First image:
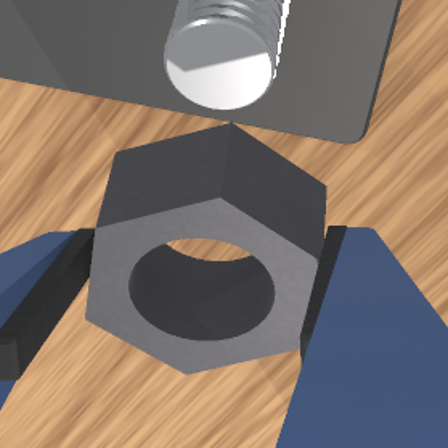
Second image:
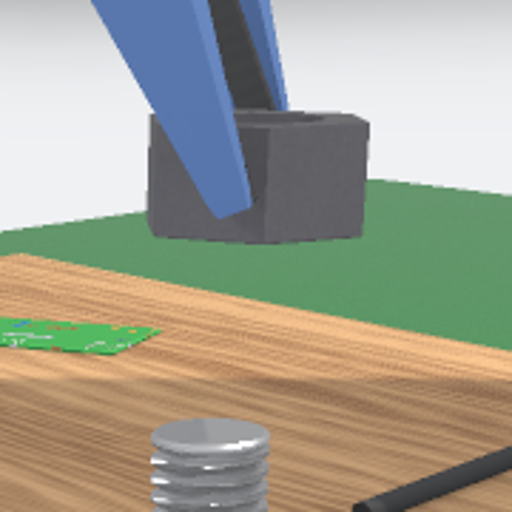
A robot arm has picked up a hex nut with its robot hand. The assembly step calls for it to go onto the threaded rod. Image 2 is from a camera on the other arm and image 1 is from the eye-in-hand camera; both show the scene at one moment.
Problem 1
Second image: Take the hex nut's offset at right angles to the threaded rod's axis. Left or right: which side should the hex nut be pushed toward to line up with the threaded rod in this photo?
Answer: left
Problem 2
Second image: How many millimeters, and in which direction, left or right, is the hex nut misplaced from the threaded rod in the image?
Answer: 5 mm, right
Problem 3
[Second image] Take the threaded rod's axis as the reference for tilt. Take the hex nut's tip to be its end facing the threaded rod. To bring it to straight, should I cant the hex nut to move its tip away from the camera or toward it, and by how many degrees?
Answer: Tip away from the camera, 2°
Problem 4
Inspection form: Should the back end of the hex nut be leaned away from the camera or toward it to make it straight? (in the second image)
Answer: The back end should be leaned 2° toward the camera.
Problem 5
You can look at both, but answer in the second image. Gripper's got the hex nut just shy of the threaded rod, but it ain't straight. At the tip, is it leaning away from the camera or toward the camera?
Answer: Toward
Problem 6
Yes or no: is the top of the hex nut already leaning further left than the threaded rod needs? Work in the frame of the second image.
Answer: no
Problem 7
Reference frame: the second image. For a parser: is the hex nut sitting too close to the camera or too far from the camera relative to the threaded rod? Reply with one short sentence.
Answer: It is too far from the camera.
